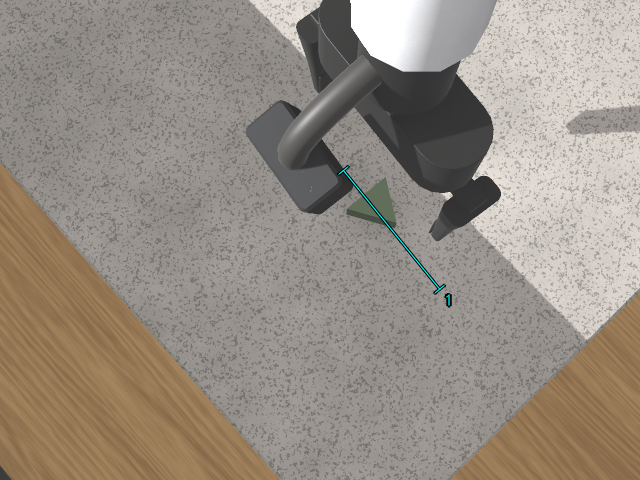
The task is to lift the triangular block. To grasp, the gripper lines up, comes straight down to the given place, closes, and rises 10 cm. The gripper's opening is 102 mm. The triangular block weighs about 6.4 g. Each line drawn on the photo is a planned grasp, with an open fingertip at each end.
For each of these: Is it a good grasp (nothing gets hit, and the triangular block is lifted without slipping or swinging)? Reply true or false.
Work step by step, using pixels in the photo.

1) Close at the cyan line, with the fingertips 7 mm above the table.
Open fingertips: [343, 170] and [439, 289]
Way in: clear.
The fingers overlap it by 8 mm from their tips.
Width at the pads: 28 mm
Once gripped, the pads press on it head-on.
Weight: about 6.4 g
Center of mass: [375, 205], 3 mm horizontally from the middle of where it's gripped
The pads can hold that.
Answer: true
